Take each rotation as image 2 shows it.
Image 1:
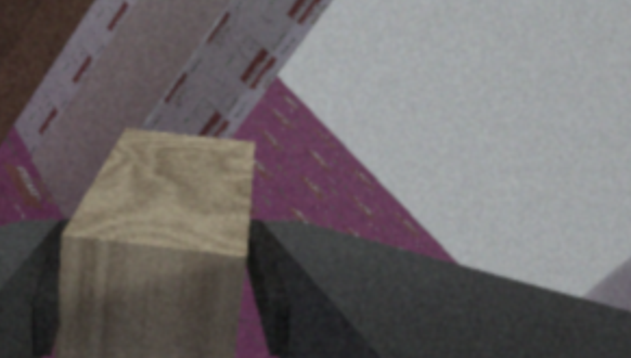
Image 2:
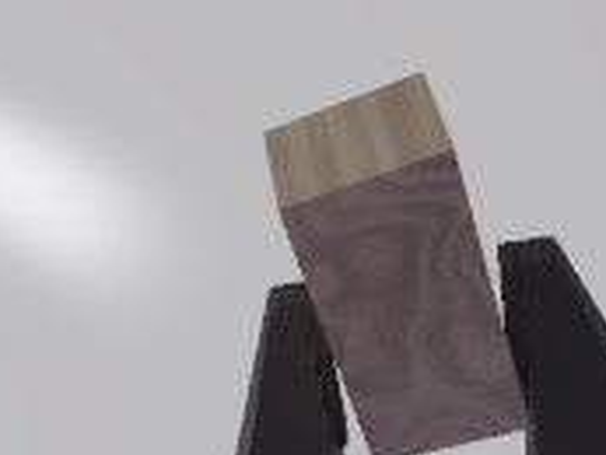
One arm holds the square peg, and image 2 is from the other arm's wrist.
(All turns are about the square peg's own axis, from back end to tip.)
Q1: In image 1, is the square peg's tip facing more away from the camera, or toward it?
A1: Away
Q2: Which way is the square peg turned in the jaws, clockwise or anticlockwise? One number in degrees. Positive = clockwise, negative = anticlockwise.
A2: -5
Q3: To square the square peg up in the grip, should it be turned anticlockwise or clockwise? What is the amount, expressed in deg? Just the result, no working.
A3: 5 degrees clockwise
